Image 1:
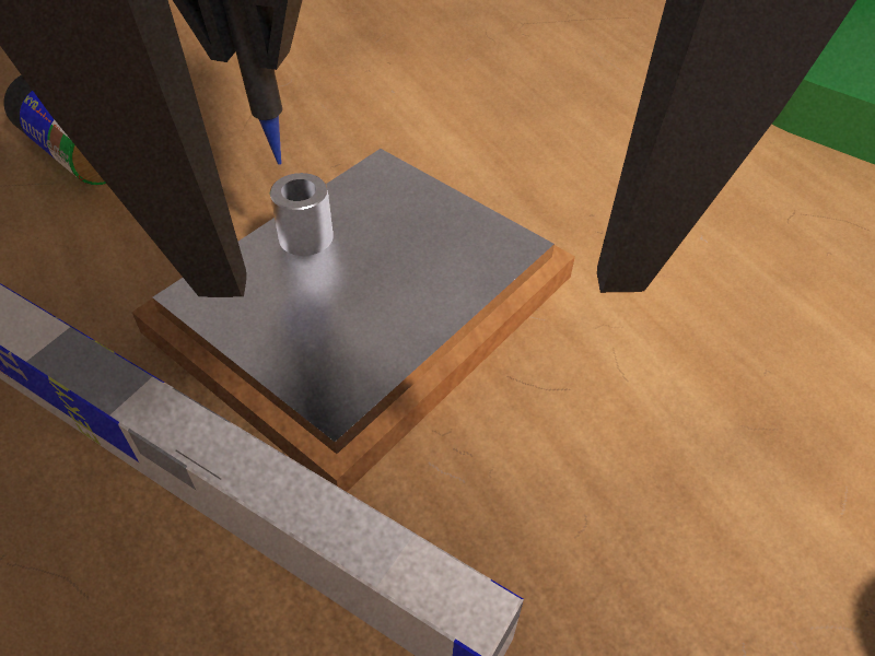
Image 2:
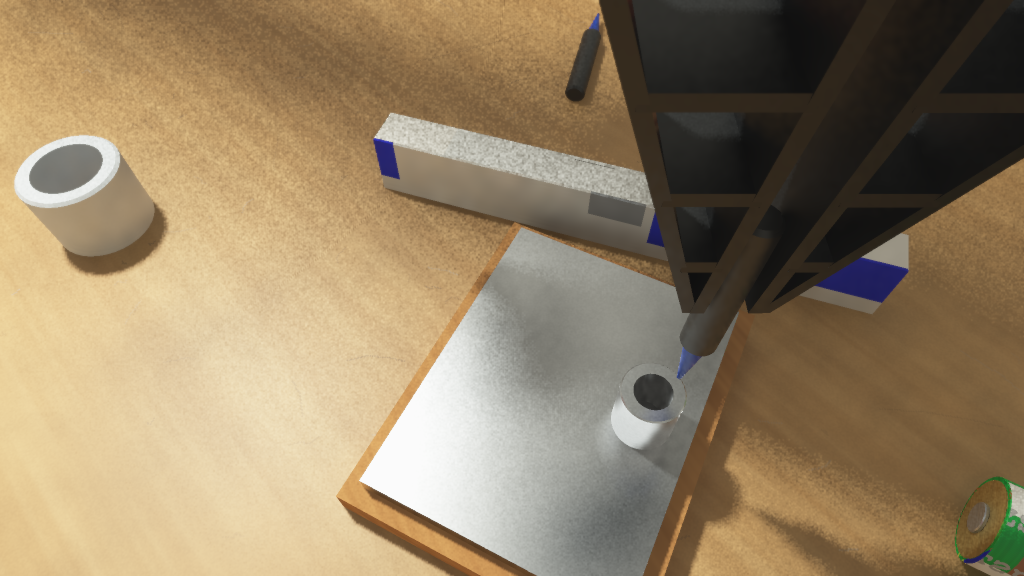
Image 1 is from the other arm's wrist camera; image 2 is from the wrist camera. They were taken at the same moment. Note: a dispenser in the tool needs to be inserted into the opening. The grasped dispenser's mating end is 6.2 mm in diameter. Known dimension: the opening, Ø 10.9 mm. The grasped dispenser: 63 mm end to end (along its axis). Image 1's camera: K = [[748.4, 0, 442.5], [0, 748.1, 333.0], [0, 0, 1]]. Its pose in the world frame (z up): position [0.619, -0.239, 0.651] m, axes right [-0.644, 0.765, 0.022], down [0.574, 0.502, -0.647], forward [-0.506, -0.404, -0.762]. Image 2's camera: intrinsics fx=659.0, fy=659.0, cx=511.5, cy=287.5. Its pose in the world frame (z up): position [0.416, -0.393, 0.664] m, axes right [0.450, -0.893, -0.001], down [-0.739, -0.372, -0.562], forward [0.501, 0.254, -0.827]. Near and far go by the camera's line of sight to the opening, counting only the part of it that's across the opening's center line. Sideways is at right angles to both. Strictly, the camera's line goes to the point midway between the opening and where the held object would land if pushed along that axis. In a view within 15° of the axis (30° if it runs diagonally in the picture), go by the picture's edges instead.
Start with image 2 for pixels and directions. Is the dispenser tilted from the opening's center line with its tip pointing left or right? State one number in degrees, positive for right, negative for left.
-1

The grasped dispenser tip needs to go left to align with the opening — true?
yes

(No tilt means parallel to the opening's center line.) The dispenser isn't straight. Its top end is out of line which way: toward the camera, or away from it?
away
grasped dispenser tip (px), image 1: (279, 163)
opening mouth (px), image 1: (298, 190)
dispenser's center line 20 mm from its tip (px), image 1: (266, 106)
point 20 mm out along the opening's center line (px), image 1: (290, 136)
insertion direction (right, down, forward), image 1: [-0.02, 0.65, 0.76]
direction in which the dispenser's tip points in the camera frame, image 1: [0.02, 0.64, 0.77]
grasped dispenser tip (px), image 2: (679, 377)
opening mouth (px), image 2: (653, 391)
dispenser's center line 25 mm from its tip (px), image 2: (705, 326)
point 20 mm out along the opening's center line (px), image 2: (667, 356)
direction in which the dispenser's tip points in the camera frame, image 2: [-0.04, 0.58, 0.81]
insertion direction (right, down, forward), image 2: [0.00, 0.56, 0.83]
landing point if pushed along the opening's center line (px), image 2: (672, 392)
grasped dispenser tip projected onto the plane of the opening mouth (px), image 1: (283, 187)
